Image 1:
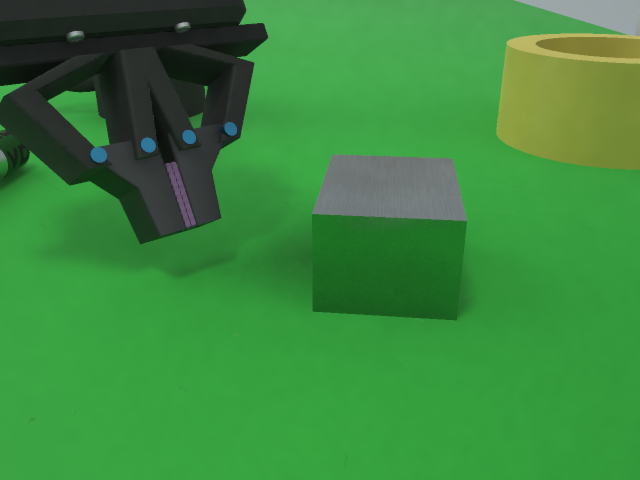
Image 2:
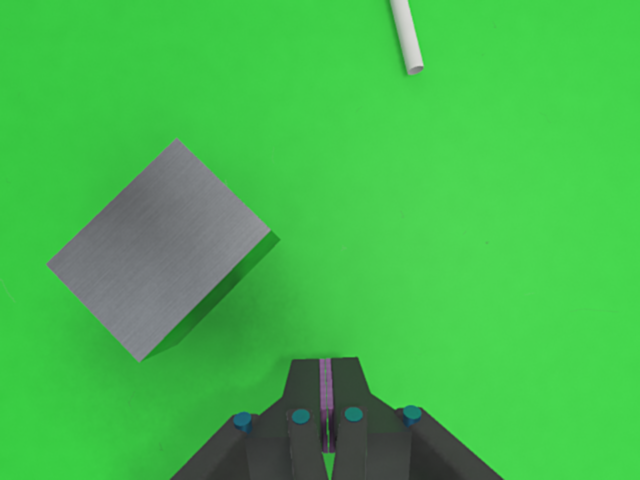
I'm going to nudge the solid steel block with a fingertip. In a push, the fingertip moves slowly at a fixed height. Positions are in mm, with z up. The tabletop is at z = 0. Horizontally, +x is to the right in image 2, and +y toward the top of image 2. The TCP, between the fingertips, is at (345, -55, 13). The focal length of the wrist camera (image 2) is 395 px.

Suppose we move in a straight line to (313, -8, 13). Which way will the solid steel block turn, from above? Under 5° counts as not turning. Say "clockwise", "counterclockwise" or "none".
counterclockwise
